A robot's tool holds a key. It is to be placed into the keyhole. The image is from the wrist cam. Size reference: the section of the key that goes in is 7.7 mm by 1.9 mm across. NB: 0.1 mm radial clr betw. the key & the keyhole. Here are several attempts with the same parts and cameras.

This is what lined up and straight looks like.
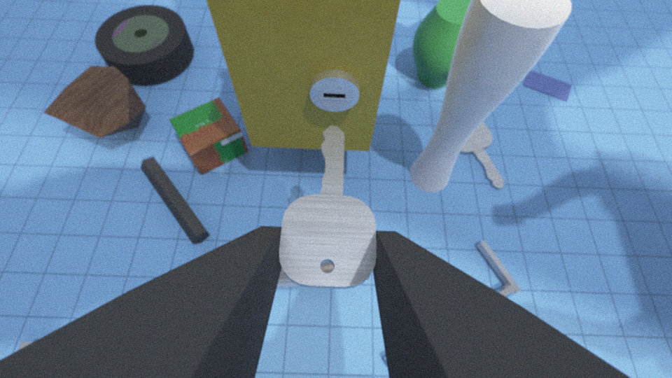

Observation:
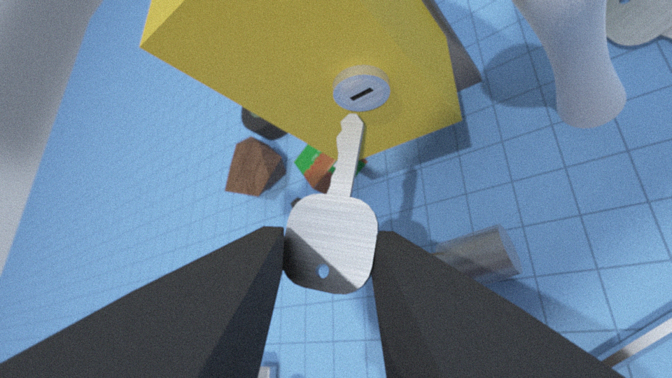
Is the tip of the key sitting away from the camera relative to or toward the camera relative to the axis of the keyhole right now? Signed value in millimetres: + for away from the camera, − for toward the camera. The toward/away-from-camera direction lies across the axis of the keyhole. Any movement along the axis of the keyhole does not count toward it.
2.6
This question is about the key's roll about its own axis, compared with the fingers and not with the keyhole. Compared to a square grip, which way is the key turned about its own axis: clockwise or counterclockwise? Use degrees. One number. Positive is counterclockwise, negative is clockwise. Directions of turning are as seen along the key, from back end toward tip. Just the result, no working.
18

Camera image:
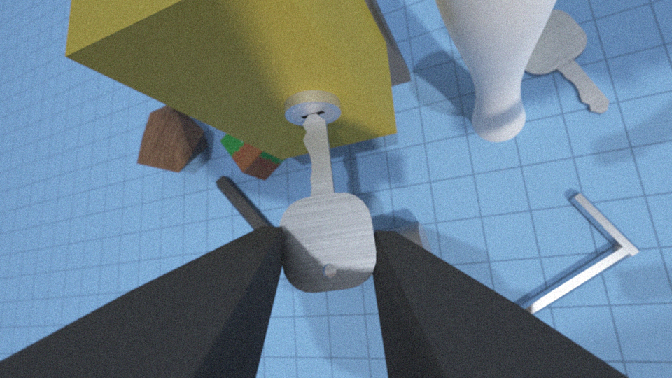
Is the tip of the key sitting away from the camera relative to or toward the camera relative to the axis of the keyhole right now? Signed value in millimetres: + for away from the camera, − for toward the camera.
0.0
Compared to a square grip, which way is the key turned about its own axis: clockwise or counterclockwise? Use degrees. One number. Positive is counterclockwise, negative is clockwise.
13

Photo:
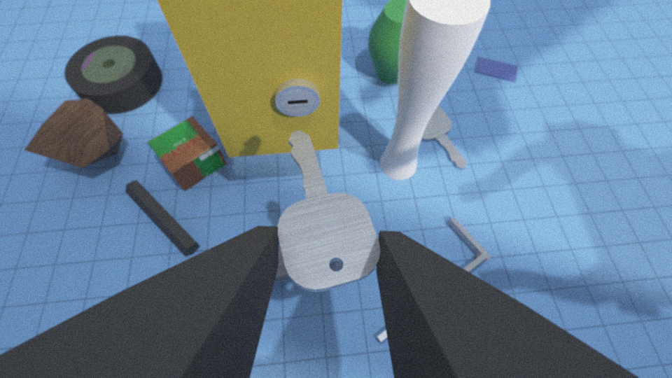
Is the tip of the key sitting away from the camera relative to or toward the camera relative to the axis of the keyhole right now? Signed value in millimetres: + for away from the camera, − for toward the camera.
-10.6
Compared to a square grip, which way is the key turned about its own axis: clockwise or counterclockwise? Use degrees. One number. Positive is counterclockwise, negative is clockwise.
0
